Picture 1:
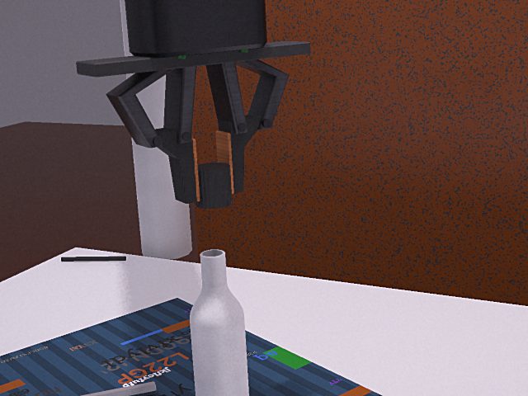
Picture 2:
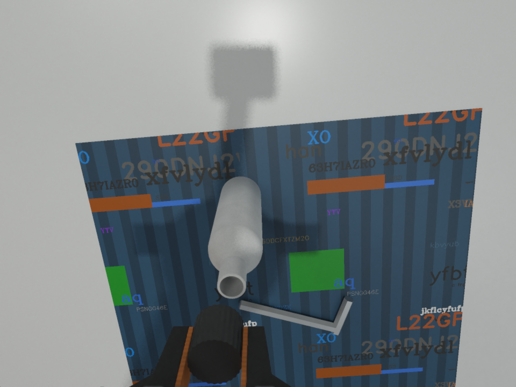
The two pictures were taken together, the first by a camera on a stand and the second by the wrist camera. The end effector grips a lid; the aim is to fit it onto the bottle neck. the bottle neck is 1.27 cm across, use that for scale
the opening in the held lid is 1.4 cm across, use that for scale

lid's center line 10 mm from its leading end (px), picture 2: [217, 343]
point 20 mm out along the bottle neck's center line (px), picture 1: [209, 215]
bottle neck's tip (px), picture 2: [231, 286]
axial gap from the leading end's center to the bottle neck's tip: 25.4 mm
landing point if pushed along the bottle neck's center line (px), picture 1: [217, 251]
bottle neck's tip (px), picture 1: [212, 253]
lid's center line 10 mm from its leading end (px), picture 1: [212, 184]
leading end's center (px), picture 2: [219, 324]
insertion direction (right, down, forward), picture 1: [0.05, 0.97, 0.25]
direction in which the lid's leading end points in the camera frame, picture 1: [0.05, 0.97, 0.25]
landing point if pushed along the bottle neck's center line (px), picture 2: [224, 287]
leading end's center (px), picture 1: [214, 203]
